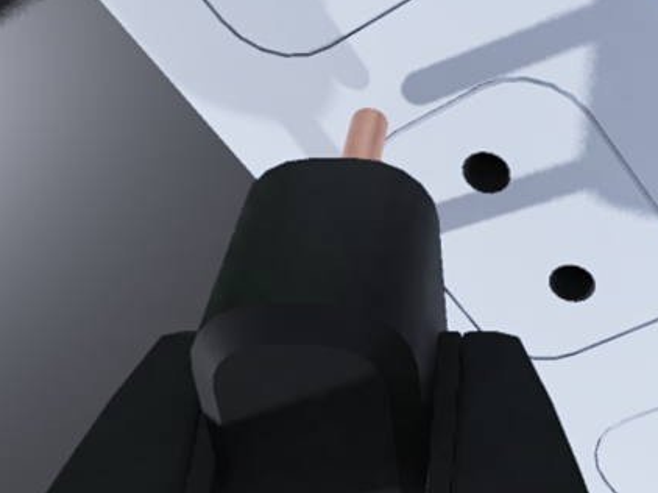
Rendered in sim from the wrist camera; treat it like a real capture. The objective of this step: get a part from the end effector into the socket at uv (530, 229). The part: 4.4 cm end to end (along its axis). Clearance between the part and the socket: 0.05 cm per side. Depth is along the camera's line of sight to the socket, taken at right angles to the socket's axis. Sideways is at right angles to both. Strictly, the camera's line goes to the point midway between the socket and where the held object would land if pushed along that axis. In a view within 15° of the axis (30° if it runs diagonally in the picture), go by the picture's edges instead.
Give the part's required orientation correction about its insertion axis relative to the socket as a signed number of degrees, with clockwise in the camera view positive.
-34°

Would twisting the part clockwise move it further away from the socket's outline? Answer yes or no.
Yes

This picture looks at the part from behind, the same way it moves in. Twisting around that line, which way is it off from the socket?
Clockwise.

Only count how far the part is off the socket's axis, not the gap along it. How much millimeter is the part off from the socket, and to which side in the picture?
19.4 mm to the left

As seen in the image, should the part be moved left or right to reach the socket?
Right

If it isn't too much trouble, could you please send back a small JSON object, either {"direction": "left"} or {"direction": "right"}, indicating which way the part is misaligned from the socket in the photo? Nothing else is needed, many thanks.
{"direction": "left"}

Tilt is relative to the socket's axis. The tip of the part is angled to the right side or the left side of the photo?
It is angled to the left side.

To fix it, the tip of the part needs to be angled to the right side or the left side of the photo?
It needs to be angled to the right side.
